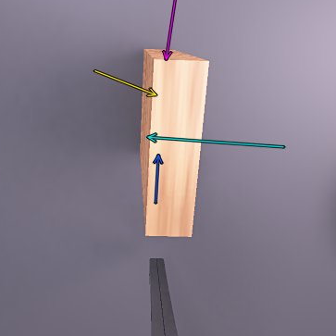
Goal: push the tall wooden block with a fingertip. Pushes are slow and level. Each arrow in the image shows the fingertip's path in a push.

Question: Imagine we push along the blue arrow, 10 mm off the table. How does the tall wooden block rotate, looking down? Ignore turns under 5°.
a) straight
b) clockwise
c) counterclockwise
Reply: a
